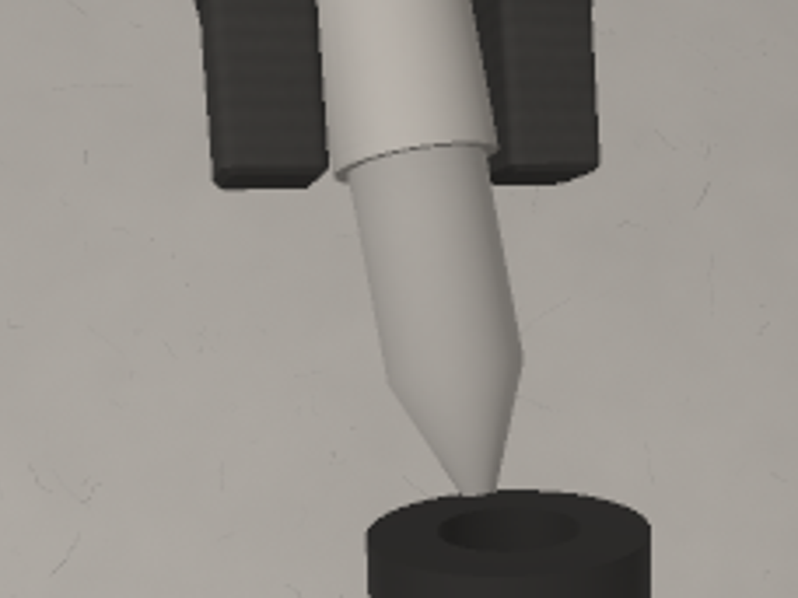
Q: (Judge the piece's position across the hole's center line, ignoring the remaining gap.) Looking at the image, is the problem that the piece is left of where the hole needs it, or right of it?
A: It's left of it.
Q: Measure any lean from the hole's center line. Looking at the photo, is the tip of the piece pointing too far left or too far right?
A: It's pointing too far right.
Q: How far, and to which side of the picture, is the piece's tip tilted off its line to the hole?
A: 9° to the right
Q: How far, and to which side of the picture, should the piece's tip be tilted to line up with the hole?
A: 9° to the left
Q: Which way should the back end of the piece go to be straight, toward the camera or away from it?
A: Toward the camera, by 11°.
